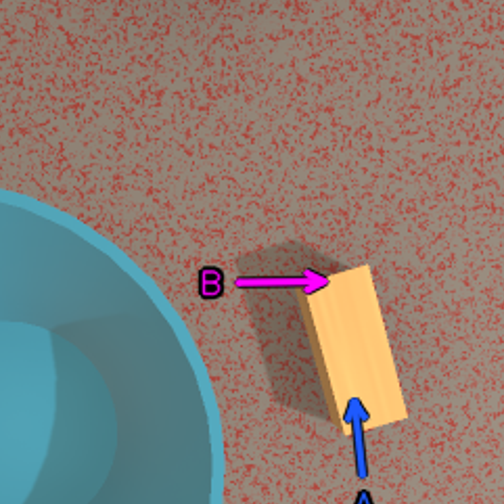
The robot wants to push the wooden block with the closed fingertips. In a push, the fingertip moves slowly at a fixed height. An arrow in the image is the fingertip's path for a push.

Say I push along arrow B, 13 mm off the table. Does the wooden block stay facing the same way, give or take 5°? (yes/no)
no
